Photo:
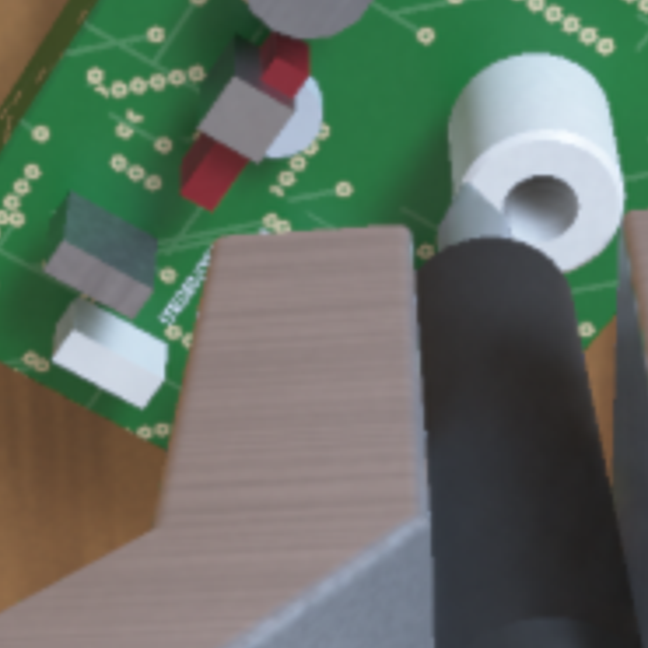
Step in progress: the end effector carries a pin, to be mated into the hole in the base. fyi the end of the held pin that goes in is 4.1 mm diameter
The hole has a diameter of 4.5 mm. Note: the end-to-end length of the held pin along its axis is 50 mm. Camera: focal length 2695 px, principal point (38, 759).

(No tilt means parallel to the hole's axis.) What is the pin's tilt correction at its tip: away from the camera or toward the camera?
The tip needs 2° toward the camera.
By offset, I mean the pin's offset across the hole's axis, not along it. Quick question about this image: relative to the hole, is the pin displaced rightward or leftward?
It's displaced leftward.
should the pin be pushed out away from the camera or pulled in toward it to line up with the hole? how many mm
pushed out away from the camera, 3.8 mm
